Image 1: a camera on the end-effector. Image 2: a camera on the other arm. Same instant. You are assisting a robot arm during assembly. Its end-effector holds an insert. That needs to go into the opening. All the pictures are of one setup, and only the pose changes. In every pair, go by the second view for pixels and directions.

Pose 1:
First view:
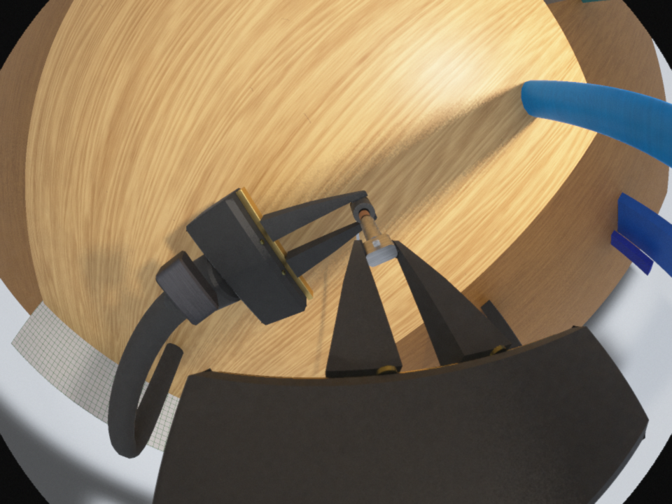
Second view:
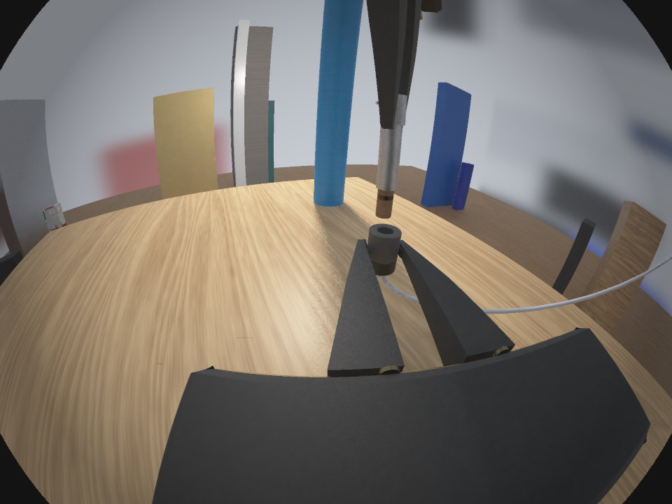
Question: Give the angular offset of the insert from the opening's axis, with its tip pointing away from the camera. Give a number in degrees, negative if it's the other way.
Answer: 0

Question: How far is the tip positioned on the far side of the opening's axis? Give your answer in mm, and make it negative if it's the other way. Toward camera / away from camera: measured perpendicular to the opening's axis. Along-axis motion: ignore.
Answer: -1

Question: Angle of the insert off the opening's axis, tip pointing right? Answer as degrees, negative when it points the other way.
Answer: 0
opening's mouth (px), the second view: (385, 230)

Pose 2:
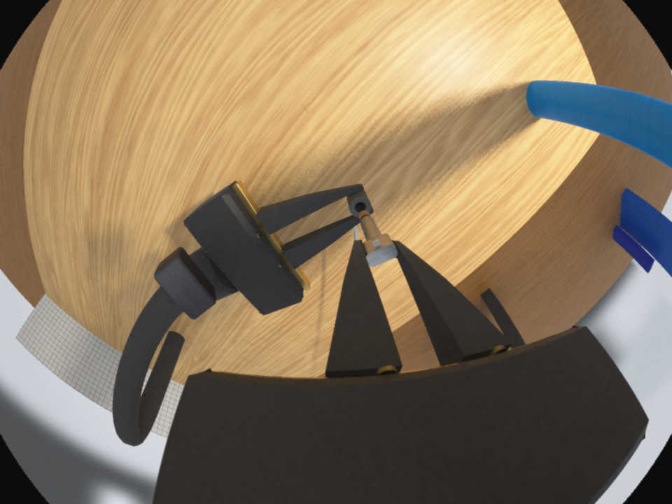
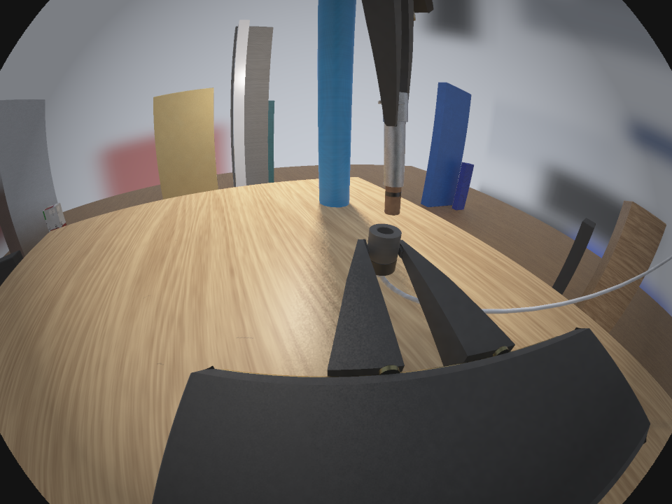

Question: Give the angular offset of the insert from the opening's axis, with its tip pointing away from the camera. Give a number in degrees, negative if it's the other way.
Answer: -1

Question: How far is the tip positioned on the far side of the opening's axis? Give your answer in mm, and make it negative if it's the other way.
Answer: 1

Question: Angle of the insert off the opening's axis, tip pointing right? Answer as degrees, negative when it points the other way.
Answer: 4
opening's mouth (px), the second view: (385, 230)

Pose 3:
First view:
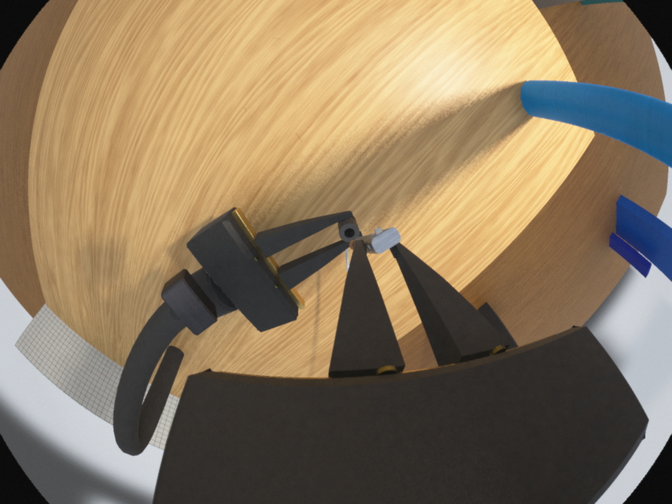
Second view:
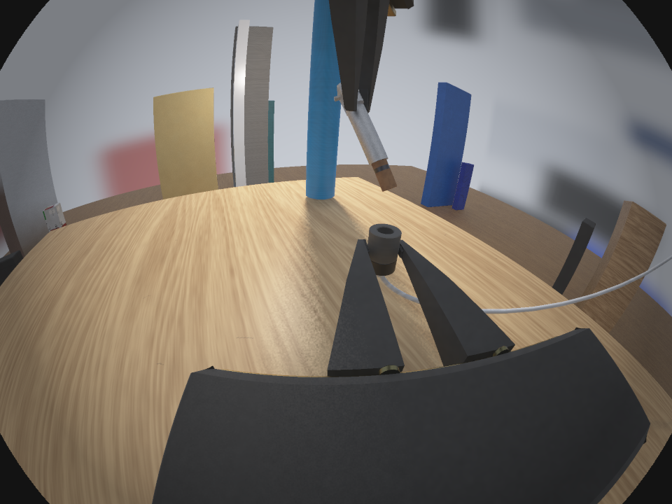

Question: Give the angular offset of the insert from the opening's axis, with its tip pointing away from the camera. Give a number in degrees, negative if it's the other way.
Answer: -16

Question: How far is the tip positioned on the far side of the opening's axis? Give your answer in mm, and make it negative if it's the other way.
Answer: 1

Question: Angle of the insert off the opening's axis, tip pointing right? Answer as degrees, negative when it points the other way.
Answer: 28
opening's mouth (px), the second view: (385, 230)

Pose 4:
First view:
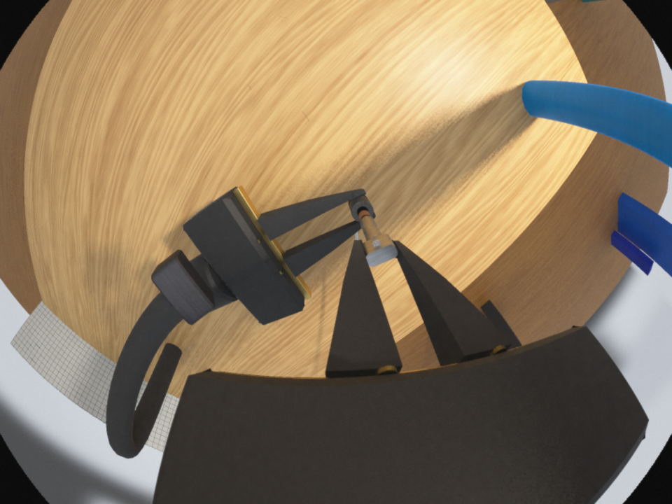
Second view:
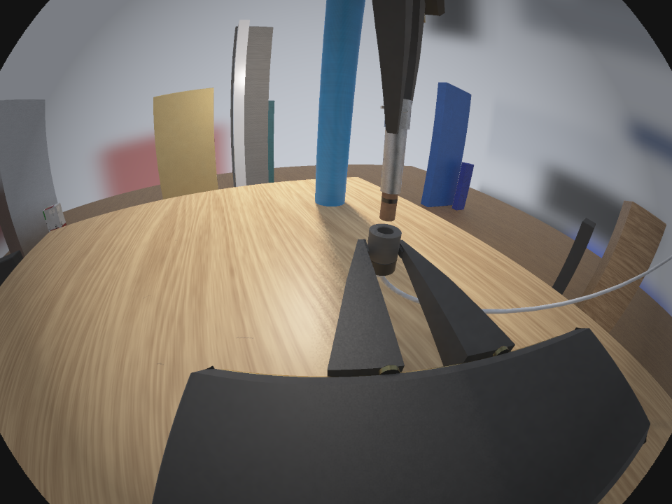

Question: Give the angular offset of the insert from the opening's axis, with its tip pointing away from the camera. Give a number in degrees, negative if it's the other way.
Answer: 0

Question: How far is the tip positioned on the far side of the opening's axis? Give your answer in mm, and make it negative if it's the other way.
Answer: 0

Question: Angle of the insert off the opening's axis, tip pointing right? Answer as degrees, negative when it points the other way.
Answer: 0
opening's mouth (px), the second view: (385, 230)

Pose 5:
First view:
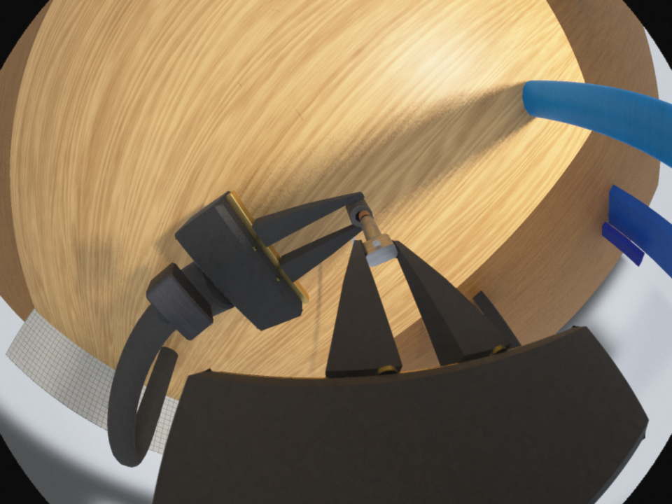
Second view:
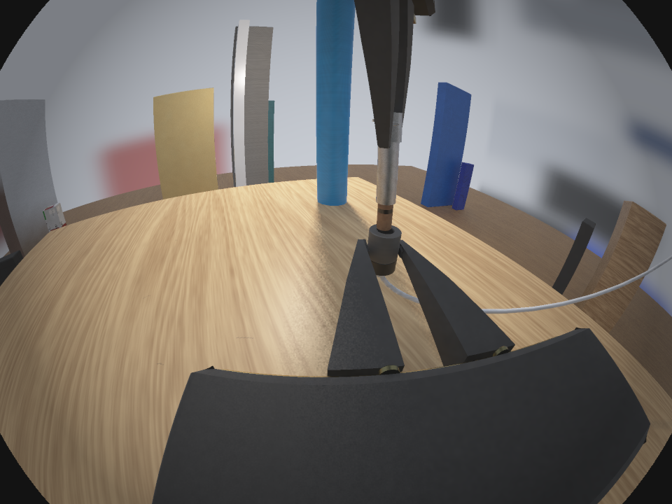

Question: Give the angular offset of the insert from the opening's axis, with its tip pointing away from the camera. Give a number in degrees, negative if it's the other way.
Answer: 2

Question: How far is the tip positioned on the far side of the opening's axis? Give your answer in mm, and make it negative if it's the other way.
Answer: 2

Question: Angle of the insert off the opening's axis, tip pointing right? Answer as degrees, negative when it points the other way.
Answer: 2
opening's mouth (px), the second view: (385, 230)

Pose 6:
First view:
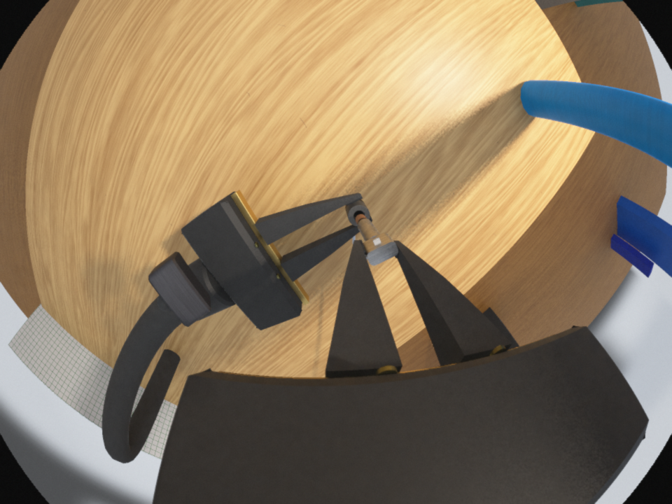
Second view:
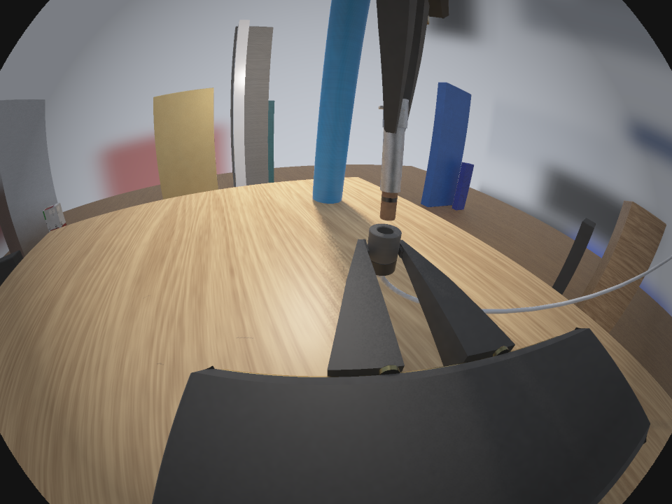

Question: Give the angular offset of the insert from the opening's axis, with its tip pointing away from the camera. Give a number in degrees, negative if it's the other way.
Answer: -3

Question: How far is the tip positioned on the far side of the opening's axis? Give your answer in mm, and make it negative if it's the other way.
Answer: 0

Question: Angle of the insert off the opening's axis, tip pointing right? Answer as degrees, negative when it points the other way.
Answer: 1
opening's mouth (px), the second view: (385, 230)
